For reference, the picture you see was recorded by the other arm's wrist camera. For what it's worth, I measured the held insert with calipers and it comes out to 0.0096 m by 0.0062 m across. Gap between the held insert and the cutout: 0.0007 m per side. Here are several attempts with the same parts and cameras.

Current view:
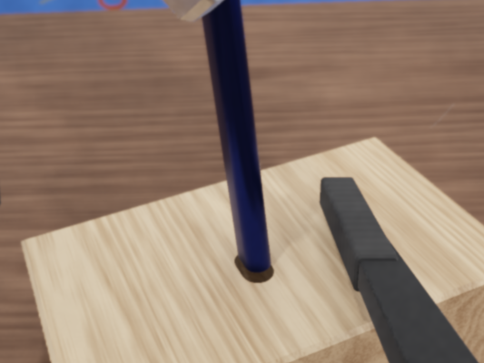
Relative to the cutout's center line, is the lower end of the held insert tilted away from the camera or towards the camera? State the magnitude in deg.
2 deg away
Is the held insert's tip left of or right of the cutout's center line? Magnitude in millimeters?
0.1 mm right
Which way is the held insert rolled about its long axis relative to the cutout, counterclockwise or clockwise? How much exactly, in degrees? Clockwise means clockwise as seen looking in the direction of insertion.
0 deg
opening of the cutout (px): (254, 266)

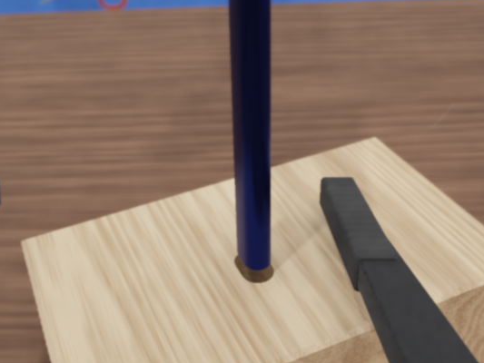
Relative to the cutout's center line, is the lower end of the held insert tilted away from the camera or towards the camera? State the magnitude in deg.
0 deg
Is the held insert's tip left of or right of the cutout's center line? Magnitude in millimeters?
0.0 mm
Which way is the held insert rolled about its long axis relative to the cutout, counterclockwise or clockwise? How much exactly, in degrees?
0 deg
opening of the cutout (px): (254, 266)

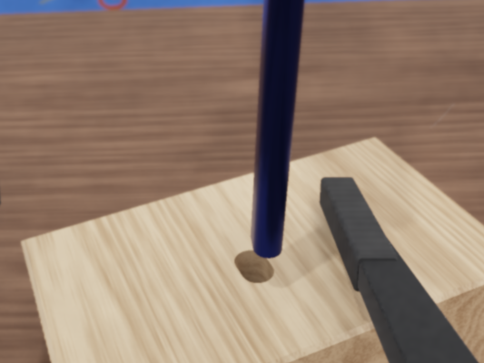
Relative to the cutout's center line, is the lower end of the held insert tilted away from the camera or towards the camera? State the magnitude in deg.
2 deg away
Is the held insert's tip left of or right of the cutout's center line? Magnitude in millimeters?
2.7 mm right
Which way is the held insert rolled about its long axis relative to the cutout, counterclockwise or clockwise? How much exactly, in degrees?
18 deg clockwise
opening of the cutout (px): (254, 266)

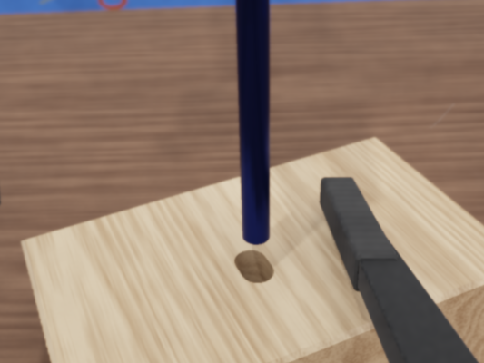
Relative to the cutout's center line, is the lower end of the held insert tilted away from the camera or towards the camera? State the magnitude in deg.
0 deg
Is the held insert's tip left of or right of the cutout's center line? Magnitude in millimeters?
0.5 mm right
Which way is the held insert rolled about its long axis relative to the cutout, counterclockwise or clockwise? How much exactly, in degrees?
25 deg clockwise
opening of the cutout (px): (254, 266)

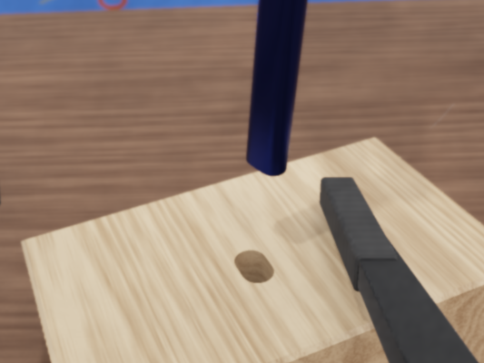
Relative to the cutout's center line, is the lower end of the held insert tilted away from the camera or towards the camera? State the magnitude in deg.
5 deg away
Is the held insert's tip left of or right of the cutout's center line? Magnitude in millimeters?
2.9 mm right
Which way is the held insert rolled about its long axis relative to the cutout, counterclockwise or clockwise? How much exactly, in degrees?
20 deg counterclockwise
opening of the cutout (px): (254, 266)

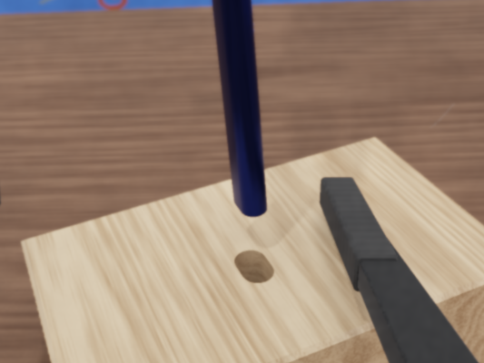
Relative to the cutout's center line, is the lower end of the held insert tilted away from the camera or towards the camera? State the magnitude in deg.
2 deg away
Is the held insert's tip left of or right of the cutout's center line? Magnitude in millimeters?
0.5 mm left
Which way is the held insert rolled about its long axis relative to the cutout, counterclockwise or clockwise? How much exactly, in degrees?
0 deg
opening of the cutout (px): (254, 266)

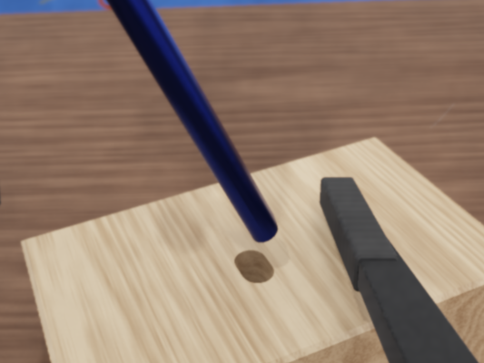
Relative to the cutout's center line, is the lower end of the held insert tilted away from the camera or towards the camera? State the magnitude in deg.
6 deg away
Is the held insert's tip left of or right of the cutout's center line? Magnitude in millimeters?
2.3 mm right
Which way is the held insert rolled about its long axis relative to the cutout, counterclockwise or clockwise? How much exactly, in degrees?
16 deg clockwise
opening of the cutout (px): (254, 266)

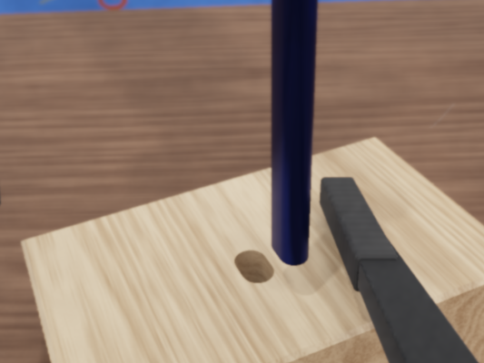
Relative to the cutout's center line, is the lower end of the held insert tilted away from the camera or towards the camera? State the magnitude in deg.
0 deg
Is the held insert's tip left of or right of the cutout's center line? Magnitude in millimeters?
7.7 mm right
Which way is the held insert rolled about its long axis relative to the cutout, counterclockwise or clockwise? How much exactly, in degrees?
1 deg clockwise
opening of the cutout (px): (254, 266)
